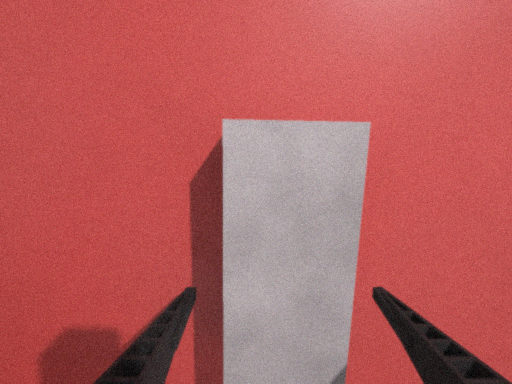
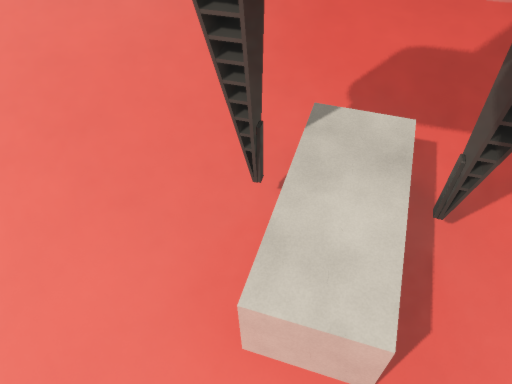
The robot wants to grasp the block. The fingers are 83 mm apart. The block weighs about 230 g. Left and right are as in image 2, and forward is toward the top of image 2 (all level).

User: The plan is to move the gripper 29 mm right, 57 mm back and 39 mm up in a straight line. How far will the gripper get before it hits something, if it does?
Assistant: About 27 mm
